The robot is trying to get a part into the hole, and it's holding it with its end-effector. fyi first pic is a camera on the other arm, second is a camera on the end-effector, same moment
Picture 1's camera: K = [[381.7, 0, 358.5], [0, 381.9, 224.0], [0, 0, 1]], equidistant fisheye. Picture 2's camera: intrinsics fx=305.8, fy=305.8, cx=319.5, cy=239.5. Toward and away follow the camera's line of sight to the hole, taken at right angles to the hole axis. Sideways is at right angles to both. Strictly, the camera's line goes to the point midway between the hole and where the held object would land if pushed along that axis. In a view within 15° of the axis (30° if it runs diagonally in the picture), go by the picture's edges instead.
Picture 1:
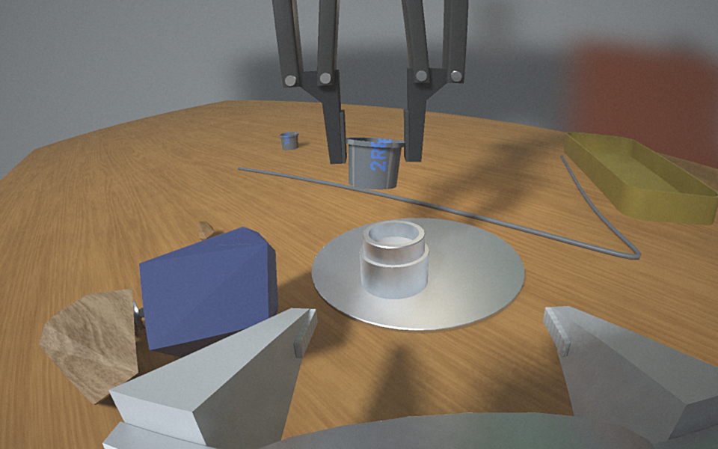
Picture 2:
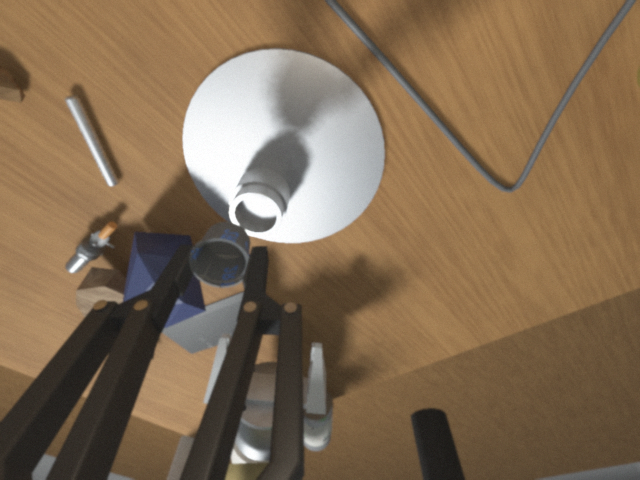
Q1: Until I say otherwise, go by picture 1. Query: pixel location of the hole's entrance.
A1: (393, 232)

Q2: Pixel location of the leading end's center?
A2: (372, 184)

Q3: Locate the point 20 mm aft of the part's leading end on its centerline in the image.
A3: (375, 141)

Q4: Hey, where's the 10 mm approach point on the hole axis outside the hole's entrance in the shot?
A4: (393, 213)

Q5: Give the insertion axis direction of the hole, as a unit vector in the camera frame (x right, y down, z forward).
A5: [0.06, 0.91, 0.41]

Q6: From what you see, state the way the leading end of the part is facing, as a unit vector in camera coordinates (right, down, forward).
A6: [-0.05, 0.96, 0.29]

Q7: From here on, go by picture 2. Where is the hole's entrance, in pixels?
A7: (255, 216)

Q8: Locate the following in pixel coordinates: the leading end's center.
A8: (228, 241)

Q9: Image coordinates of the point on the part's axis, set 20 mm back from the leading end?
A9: (220, 263)

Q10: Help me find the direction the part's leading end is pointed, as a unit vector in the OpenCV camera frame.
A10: [-0.09, -0.50, 0.86]

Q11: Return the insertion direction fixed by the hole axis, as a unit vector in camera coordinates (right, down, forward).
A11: [0.03, -0.61, 0.79]

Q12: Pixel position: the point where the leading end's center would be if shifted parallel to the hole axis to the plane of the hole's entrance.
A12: (239, 214)

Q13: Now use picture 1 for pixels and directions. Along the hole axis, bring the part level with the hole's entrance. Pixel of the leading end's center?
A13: (374, 232)

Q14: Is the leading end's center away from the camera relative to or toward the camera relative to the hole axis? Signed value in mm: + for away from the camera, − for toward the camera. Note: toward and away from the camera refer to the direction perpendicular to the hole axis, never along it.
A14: 0.5

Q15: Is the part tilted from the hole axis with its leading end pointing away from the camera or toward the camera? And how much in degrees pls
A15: Toward, 8°

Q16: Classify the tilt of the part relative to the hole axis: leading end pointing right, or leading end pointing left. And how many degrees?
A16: Left, 6°

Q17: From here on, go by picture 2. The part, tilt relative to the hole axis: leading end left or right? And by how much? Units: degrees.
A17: Left, 3°

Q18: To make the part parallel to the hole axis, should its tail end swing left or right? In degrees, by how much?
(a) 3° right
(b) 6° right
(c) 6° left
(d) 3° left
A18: d
